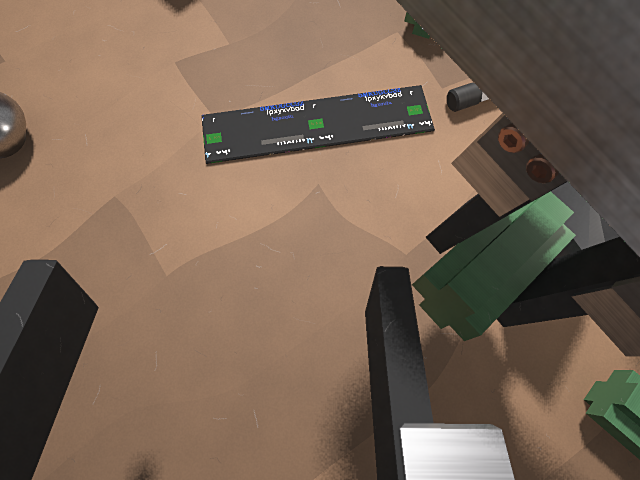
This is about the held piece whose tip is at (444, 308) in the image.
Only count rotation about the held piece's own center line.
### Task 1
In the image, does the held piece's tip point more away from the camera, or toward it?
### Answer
toward

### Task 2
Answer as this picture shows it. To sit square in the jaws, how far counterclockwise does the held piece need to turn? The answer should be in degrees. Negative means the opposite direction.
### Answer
-7
